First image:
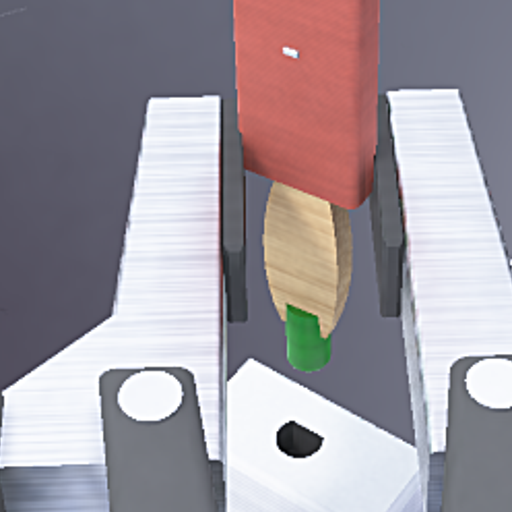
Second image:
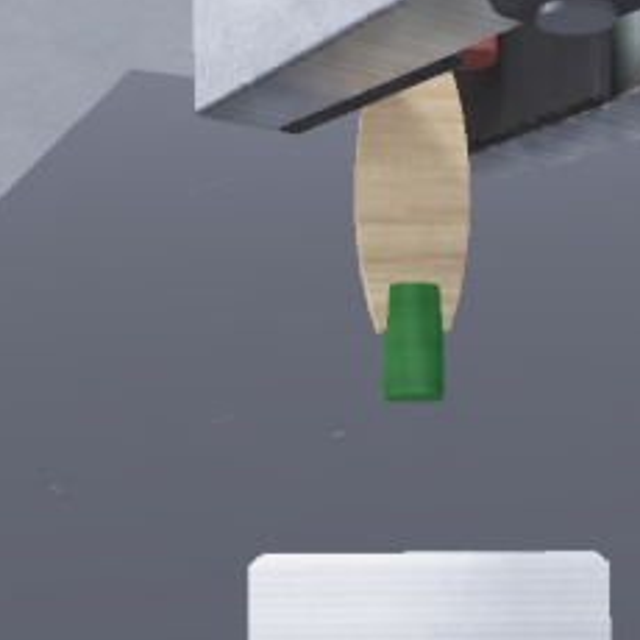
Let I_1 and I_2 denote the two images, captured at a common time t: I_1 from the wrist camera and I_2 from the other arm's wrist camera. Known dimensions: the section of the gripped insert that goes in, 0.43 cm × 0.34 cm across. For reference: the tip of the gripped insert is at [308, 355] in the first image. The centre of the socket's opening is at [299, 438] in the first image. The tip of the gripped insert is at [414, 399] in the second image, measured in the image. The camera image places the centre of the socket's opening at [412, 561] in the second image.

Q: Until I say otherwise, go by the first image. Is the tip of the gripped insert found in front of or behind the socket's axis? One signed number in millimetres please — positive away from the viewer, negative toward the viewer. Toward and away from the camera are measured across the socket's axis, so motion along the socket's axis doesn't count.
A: 1

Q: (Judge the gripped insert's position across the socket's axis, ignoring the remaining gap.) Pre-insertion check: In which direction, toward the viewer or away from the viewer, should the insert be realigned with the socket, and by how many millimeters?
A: Toward the viewer, 1 mm

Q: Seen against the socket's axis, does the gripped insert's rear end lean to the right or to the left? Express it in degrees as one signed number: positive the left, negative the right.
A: 0

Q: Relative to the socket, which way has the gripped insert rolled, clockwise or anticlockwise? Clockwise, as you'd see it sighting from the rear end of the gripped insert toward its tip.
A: Anticlockwise

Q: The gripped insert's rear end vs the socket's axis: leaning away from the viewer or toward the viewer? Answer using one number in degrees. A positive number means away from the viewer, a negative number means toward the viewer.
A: 0
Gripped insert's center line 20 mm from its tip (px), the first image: [307, 206]
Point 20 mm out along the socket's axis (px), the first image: [297, 301]
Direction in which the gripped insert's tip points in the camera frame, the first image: [0.01, 0.78, 0.62]
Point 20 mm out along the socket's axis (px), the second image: [409, 270]
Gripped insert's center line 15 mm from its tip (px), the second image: [411, 184]
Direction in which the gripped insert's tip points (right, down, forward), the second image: [0.01, 1.00, -0.07]
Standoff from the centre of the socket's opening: 11 mm
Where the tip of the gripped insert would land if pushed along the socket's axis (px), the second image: [415, 563]
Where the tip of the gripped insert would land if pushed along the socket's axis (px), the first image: [309, 430]

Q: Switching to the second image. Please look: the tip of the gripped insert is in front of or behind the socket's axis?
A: Behind

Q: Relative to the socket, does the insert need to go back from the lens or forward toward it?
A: Forward toward the lens, 1 mm.
